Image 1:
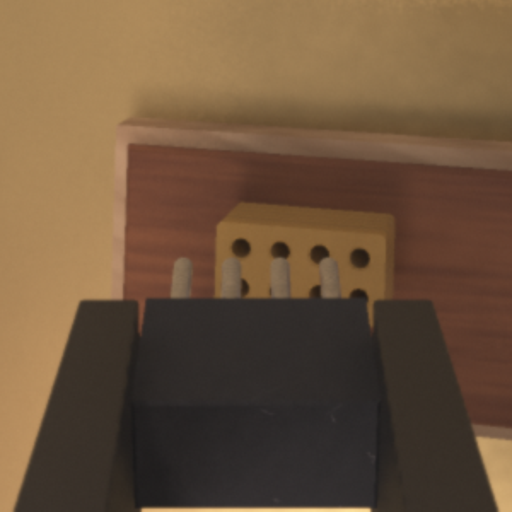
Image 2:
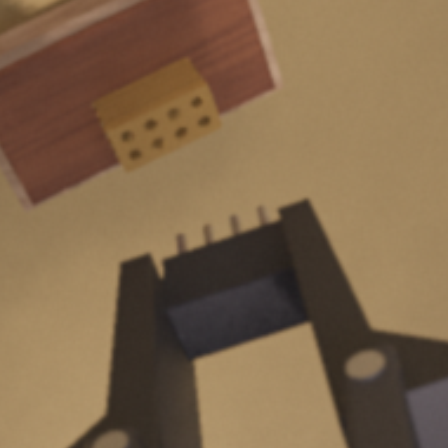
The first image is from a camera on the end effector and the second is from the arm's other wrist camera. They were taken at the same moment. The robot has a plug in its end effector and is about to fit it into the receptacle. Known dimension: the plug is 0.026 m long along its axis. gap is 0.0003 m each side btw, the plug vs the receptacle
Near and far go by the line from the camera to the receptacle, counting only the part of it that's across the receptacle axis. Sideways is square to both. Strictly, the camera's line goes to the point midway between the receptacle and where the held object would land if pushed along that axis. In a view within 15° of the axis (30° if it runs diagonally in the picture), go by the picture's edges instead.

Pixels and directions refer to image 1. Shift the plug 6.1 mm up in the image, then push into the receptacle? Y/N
No. That move goes the wrong way. Swing the plug's back end 11 degrees left and 16 degrees up in the image, pivoting on its tip. Shift the plug 6.1 mm down in the image. Then guide it straight in.
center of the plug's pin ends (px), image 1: (256, 287)
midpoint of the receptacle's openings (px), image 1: (298, 273)
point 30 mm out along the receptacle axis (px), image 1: (248, 353)
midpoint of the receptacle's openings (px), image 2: (166, 129)
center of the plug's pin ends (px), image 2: (225, 235)
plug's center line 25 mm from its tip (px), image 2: (240, 312)
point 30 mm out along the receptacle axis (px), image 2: (222, 221)
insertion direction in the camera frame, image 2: [-0.29, -0.60, 0.74]
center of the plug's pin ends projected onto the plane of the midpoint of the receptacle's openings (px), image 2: (175, 151)
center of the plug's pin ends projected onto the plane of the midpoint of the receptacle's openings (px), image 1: (300, 225)
